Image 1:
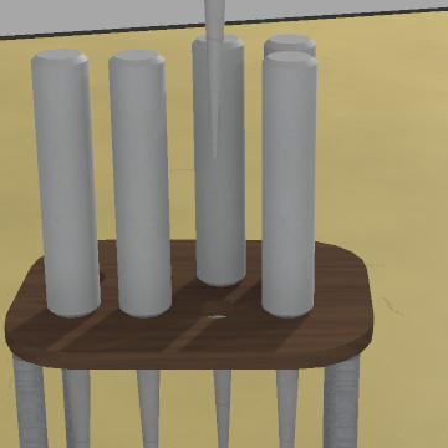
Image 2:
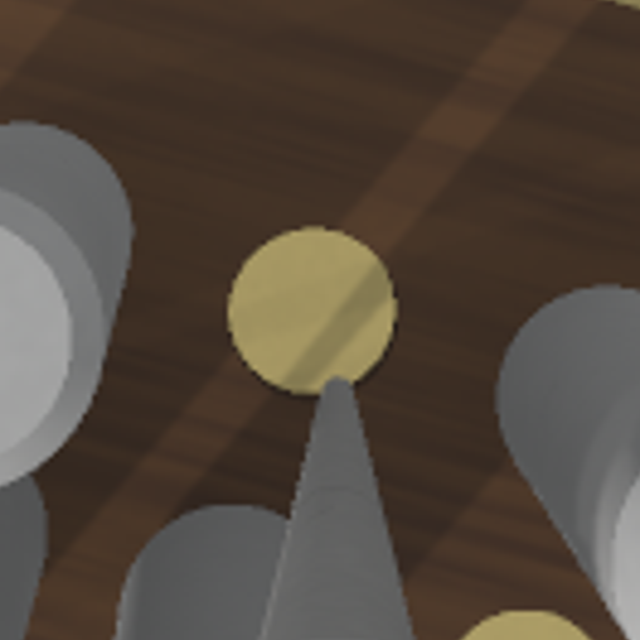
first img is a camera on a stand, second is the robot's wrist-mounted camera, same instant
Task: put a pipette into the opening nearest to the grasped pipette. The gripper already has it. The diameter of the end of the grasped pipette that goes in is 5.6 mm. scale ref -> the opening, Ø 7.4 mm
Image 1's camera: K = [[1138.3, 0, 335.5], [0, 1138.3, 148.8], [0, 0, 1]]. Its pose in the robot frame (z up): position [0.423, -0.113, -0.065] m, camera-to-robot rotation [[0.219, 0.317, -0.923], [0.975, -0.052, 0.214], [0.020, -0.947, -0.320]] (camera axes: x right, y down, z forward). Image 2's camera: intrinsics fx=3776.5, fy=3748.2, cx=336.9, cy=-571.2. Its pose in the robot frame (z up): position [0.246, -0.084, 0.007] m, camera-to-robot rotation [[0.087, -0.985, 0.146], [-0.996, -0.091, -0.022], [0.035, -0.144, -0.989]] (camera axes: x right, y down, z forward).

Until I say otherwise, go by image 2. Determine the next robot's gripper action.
Tilt the pipette's rear end 2° to the right and 6° toward the top of the picture, pivoting on its tip. Then push it straight in.
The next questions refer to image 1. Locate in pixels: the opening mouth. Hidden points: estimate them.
(217, 308)
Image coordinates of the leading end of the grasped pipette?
(214, 157)
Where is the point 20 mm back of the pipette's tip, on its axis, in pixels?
(214, 45)
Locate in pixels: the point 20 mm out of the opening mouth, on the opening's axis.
(215, 208)
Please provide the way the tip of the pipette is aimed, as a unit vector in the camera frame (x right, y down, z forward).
[-0.02, 0.98, 0.22]
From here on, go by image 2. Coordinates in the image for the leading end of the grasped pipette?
(337, 392)
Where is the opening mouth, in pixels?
(313, 315)
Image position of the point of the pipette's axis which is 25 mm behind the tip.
(337, 571)
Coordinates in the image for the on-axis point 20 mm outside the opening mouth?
(328, 361)
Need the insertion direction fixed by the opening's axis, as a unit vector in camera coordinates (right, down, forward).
[-0.04, 0.14, 0.99]
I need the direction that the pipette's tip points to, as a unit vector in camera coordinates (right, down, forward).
[0.00, 0.05, 1.00]
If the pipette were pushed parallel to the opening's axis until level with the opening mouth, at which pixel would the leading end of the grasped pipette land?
(313, 316)
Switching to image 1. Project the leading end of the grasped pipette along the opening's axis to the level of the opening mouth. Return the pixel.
(217, 308)
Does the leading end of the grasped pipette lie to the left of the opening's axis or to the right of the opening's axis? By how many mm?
0.0 mm
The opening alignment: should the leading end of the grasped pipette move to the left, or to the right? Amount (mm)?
0.0 mm
